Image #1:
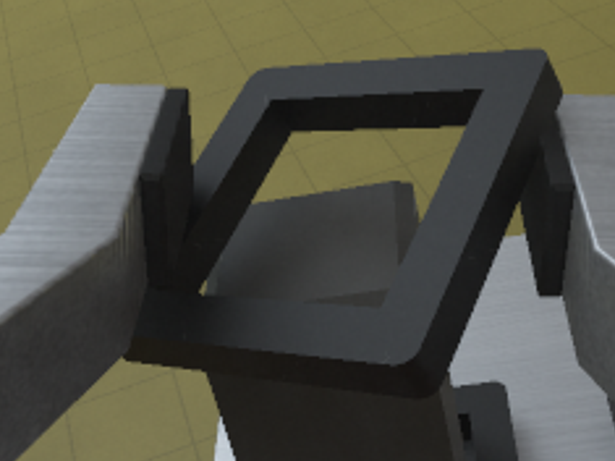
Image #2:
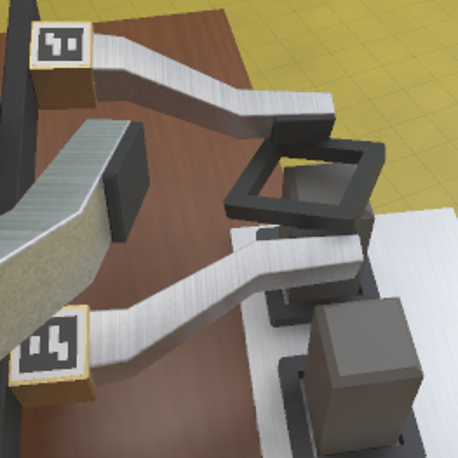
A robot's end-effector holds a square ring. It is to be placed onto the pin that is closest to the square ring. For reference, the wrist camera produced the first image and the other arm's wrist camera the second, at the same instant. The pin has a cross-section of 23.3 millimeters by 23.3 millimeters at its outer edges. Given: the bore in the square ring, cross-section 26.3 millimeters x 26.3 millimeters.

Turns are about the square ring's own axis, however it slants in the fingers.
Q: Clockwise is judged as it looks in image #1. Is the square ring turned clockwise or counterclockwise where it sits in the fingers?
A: clockwise

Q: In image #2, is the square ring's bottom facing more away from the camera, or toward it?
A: away

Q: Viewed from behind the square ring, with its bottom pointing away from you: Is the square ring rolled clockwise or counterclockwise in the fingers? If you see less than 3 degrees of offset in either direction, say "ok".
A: clockwise
